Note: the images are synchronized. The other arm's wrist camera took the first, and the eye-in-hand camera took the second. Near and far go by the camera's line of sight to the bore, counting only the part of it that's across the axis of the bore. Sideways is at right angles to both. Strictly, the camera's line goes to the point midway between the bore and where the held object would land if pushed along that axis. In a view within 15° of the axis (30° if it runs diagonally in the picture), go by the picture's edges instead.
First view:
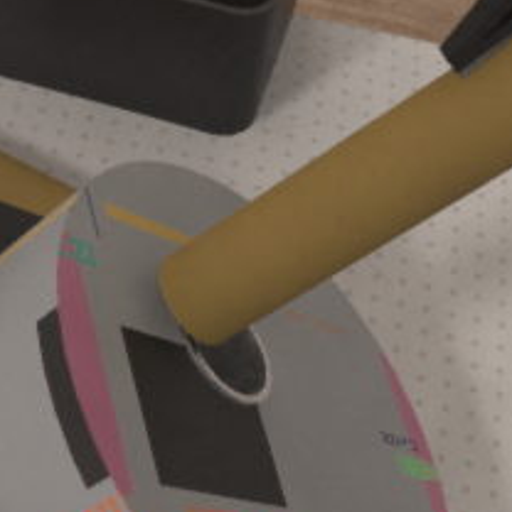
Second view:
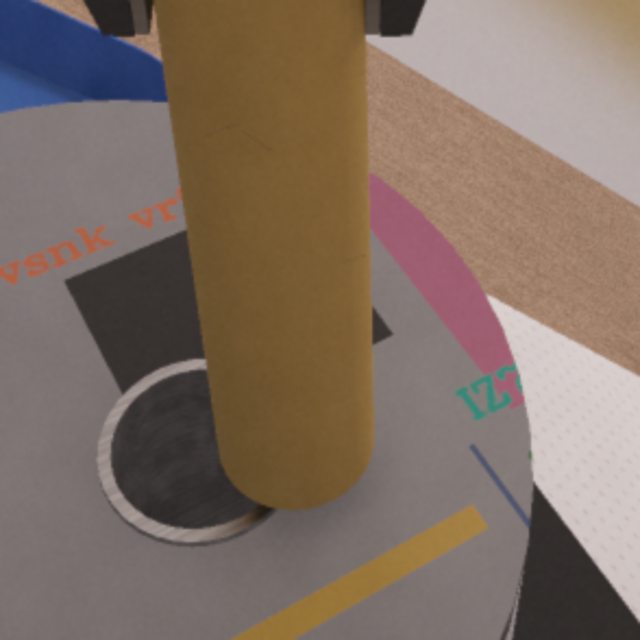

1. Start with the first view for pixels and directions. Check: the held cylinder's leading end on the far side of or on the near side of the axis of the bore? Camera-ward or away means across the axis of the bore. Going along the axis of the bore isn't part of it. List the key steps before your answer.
The first view: tip at [193, 300], bore at [228, 344]
The second view: tip at [296, 437], bore at [200, 444]
Let g be the gap along the axis, d the offset away from the first view's camera, and s the offset downward in the first view
s ≈ -12.3 mm
In the first view it looks -1.1 mm out along the axis: 0.87 g + 0.48 d + 0.01 s = -1.1
In the second view it looks -1.0 mm out along the axis: 0.55 g - 0.66 d + 0.51 s = -1.0
Solving: g = 2.3 mm, d = -6.1 mm
=> near side
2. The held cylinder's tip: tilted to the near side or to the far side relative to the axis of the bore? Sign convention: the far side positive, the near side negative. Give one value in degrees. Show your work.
If it were straight, the held cylinder would be seen about 61° from end-on
It's seen about 61° from end-on
Its tail end leans 61 - 61 = 0°
=> 0
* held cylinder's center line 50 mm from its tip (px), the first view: [380, 182]
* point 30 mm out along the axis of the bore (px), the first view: [333, 277]
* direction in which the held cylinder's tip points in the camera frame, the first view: [-0.69, 0.42, 0.59]
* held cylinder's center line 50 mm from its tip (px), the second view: [276, 191]
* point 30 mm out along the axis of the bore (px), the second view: [185, 310]
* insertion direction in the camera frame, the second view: [0.00, 0.79, 0.61]
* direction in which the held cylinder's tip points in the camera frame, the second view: [0.03, 0.80, 0.61]
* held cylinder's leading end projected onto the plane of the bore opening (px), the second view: [296, 446]
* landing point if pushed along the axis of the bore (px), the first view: [186, 305]
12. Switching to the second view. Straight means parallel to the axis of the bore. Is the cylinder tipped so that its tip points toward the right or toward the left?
Its tip points toward the right.
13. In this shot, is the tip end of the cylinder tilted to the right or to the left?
It's tilted to the right.
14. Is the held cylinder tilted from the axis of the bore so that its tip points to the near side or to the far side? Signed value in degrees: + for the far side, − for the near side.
0
